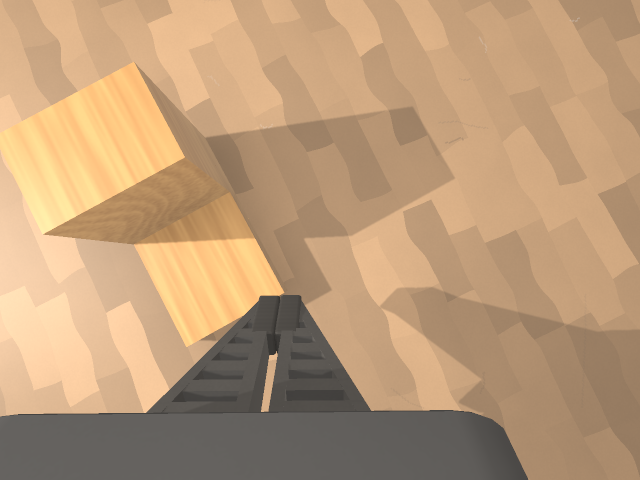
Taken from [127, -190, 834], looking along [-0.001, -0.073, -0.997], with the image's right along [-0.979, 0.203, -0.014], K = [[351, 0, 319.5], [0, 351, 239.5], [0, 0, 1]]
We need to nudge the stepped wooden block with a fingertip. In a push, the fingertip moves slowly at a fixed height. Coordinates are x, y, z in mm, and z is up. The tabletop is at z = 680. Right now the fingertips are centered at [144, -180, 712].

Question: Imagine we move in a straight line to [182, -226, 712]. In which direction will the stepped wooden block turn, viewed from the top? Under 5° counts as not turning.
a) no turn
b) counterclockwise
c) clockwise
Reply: a

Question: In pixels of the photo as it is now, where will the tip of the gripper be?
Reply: [152, 197]

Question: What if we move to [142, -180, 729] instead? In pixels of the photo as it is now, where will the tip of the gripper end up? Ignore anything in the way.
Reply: [281, 310]

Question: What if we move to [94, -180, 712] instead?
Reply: [422, 276]

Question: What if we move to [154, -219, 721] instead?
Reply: [226, 196]

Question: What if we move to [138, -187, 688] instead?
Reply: [300, 277]

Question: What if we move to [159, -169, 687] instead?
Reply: [258, 330]
